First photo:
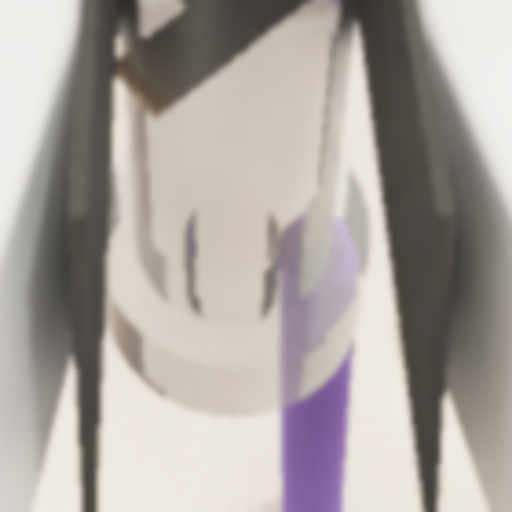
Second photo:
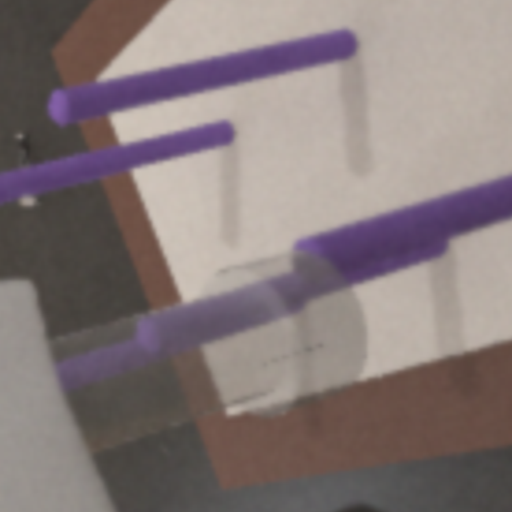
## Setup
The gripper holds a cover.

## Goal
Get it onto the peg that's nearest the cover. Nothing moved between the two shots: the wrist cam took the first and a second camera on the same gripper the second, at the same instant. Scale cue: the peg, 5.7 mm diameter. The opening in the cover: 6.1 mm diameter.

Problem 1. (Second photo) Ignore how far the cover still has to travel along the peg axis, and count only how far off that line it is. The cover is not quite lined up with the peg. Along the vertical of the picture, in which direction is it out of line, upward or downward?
Downward
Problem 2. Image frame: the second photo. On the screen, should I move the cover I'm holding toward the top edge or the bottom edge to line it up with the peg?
top
